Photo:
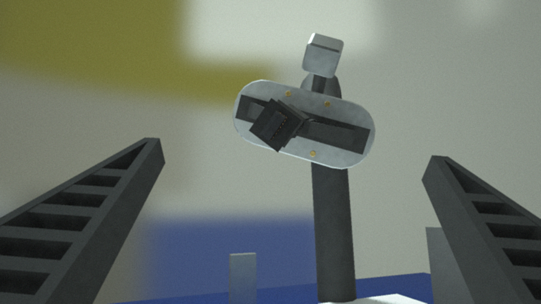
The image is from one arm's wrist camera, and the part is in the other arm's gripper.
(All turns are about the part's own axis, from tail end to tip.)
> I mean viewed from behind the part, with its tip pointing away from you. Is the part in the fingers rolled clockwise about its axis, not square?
no
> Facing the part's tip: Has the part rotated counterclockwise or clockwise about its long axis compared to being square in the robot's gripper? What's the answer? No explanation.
clockwise
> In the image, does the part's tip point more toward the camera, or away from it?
toward
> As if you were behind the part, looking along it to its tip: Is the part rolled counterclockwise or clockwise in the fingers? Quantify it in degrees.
counterclockwise, 21 degrees
